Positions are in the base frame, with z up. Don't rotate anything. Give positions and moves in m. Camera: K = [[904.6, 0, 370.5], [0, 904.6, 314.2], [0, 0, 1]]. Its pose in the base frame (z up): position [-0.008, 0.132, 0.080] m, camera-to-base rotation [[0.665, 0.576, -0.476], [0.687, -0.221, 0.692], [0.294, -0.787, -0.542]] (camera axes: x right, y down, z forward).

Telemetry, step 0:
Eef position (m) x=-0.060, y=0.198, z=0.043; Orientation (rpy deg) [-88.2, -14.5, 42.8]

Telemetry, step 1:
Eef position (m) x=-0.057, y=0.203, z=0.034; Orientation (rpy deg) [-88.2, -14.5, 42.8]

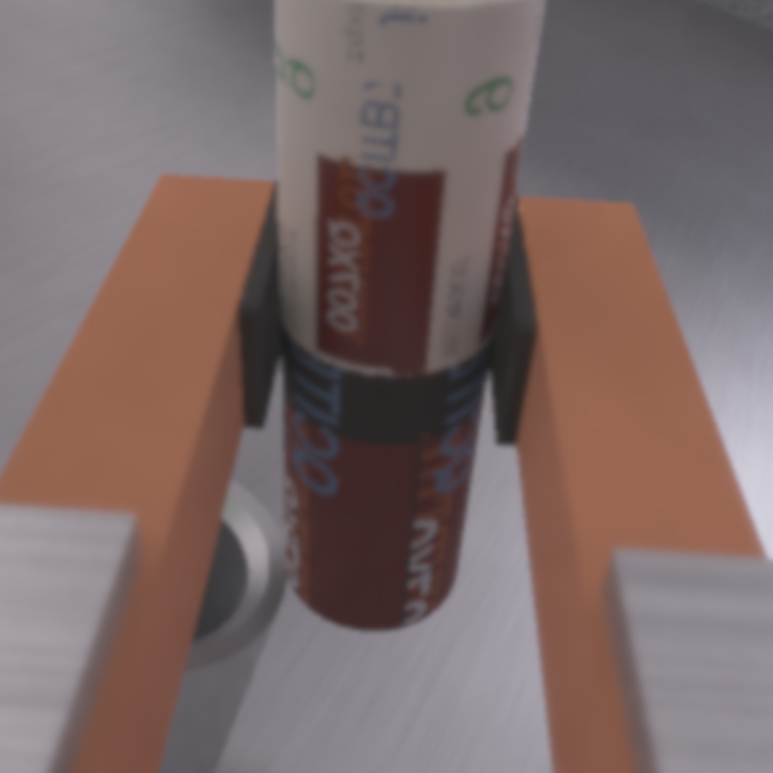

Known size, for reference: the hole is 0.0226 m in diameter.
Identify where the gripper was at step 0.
x=-0.060, y=0.198, z=0.043
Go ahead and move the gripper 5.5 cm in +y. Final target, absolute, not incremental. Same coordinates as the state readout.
x=-0.057, y=0.258, z=0.034
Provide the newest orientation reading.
[-88.2, -14.5, 42.8]
